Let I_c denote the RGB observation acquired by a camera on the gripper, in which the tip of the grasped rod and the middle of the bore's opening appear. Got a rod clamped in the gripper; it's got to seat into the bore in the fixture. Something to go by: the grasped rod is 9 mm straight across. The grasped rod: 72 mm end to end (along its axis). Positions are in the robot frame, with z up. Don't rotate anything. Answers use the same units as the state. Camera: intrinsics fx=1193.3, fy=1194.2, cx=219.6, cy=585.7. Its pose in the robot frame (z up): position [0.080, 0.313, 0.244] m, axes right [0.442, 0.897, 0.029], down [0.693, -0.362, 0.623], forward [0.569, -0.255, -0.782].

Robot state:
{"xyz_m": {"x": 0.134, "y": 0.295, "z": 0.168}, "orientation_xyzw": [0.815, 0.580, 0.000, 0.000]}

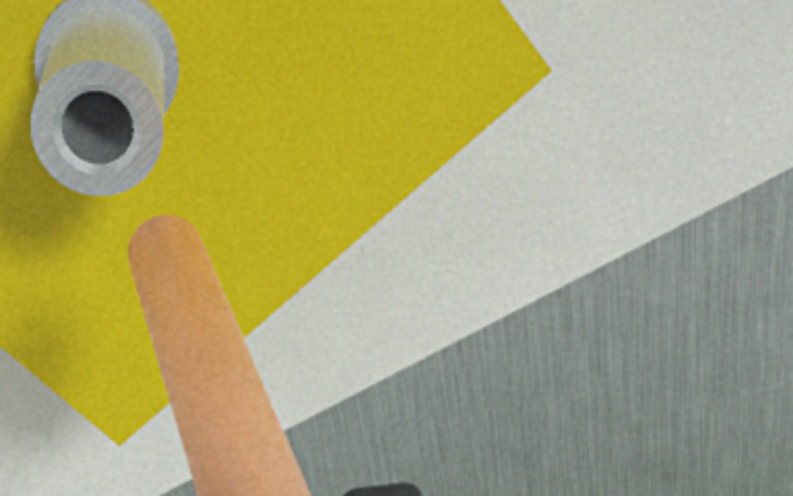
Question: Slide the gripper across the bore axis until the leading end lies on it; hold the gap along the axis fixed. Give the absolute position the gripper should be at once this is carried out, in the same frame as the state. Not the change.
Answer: {"x": 0.123, "y": 0.291, "z": 0.168}
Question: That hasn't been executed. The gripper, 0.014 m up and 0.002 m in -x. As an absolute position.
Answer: {"x": 0.132, "y": 0.295, "z": 0.182}
